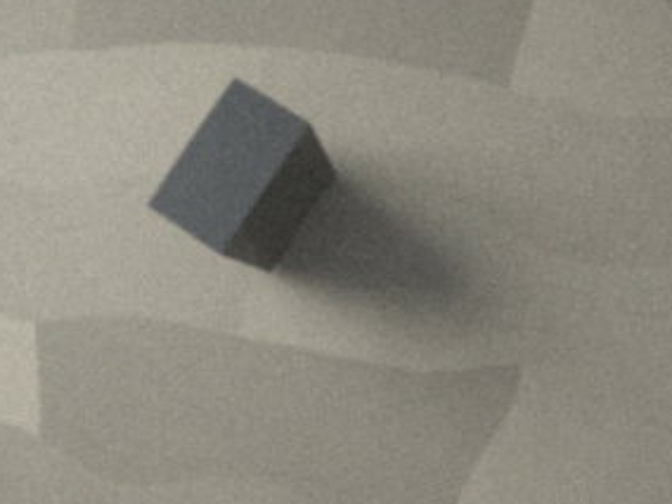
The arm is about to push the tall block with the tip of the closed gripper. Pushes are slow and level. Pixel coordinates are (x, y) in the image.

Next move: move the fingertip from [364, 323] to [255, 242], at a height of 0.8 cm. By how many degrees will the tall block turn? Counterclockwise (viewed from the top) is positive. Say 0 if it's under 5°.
-29
